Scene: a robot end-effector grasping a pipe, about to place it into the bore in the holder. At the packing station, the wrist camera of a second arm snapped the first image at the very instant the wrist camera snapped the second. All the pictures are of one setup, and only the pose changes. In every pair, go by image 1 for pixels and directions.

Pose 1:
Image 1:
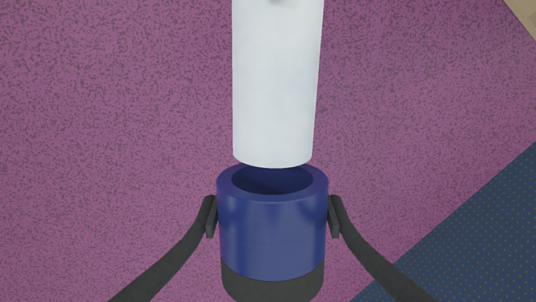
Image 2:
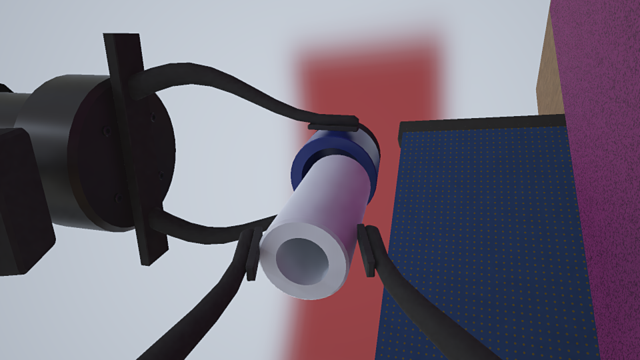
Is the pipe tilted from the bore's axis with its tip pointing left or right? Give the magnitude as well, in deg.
2° left

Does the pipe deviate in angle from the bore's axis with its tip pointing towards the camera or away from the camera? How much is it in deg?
2° away

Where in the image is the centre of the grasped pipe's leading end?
(272, 152)

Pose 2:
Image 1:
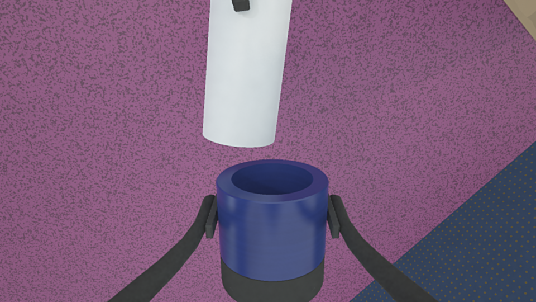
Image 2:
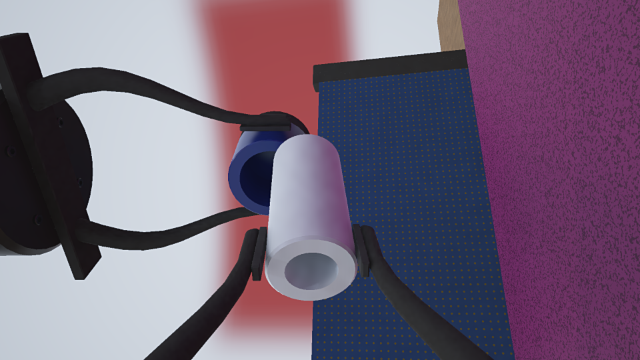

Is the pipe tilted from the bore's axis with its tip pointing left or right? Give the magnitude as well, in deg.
7° left

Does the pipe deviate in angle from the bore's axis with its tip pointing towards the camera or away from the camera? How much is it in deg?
0°

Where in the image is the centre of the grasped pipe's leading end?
(239, 136)
